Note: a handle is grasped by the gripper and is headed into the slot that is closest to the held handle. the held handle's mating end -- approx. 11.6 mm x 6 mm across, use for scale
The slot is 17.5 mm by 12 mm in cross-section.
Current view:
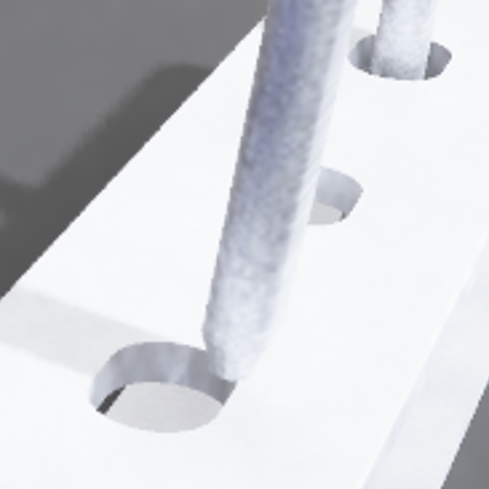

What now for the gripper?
Tilt the handle's upper end 2.5 degrees left and 2.2 degrees towards the camera, pivoting on its lower end. Shift the handle 6.1 mm left. Then push it straight in.
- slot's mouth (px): (163, 385)
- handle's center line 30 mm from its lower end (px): (305, 40)
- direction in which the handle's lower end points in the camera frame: [-0.10, 0.85, 0.51]
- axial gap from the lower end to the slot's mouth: 2.9 mm
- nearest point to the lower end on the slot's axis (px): (167, 357)
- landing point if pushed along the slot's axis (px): (230, 392)
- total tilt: 3.3 degrees
